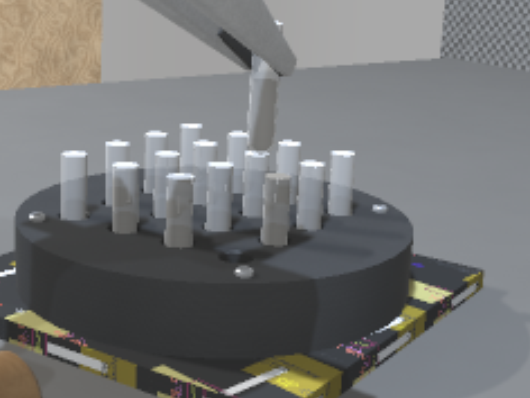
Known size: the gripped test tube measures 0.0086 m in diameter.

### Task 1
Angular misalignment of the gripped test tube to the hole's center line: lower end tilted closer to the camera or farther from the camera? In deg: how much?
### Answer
farther, 1°
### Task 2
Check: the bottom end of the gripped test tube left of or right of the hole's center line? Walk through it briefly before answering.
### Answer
Lower end at (260, 154), hole at (236, 257)
Gap along the axis ≈ 33.9 mm
Pushed straight in, it lands at (254, 259)
Its miss has a component of 18.7 px right
Scale that way ≈ 3.17 px/mm
Offset = 18.7 / 3.17 = 5.9 mm
So: right
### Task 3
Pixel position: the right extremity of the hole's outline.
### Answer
(253, 257)
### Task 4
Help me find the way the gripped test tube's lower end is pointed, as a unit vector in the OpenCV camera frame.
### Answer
[-0.06, 0.96, 0.27]
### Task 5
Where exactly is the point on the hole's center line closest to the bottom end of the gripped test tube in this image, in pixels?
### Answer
(241, 152)
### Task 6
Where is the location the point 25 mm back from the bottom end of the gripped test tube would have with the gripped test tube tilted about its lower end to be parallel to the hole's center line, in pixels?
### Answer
(264, 73)
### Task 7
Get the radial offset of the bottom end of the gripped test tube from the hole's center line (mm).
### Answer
6.0 mm
